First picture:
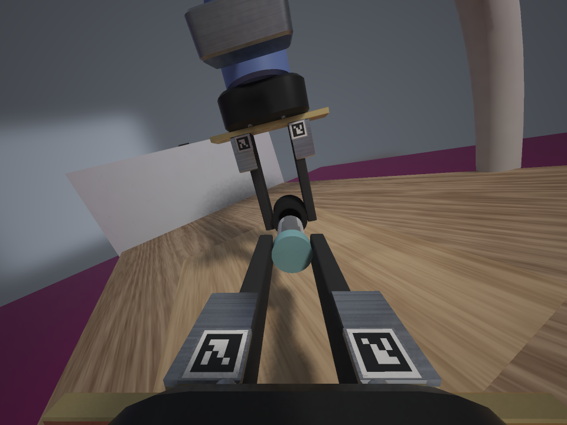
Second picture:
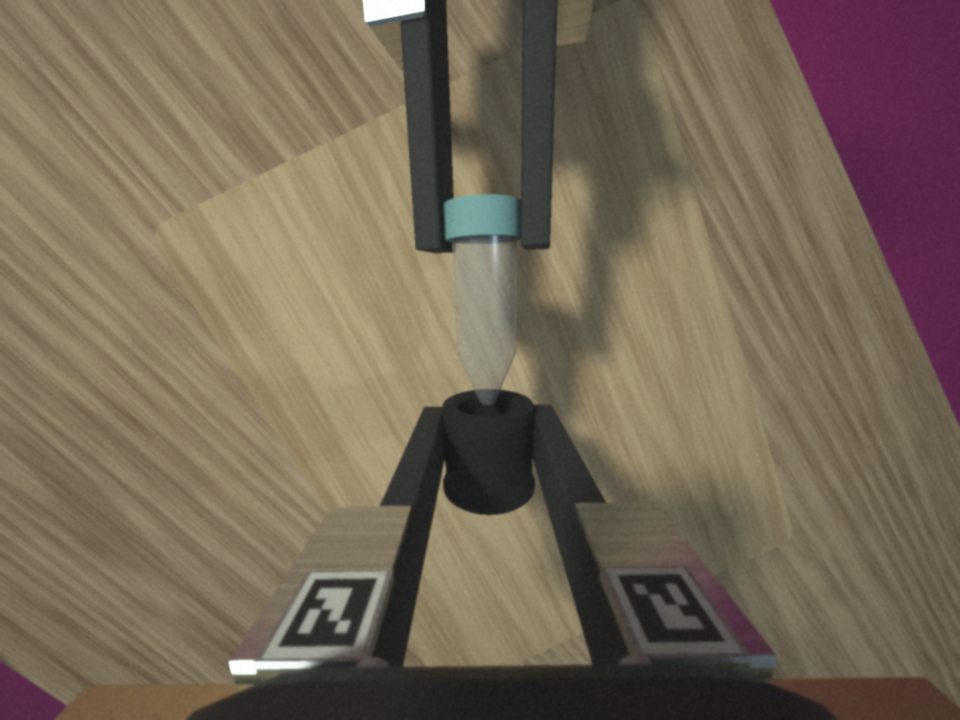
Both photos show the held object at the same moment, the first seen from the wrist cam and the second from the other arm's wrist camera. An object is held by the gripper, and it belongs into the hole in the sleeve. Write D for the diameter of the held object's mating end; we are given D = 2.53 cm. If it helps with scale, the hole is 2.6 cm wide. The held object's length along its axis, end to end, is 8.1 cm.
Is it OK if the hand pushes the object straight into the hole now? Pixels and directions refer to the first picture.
Yes. It's lined up and straight, so guide it straight in.
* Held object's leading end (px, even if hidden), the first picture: (289, 220)
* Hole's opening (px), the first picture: (289, 220)
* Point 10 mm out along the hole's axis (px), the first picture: (289, 223)
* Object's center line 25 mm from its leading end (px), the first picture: (290, 228)
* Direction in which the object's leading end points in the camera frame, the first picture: [0.01, -0.28, 0.96]
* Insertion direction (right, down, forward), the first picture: [0.02, -0.28, 0.96]
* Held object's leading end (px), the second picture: (487, 402)
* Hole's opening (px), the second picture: (487, 403)
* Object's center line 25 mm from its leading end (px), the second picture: (486, 346)
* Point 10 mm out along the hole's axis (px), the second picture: (487, 381)
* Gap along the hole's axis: 0.6 mm
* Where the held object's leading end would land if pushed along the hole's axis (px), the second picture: (487, 403)
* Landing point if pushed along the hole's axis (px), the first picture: (289, 220)
